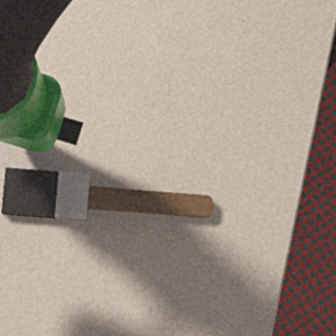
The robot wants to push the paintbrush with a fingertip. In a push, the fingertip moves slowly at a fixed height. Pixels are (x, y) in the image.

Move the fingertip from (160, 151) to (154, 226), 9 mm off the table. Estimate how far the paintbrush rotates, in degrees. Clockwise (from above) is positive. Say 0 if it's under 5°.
21
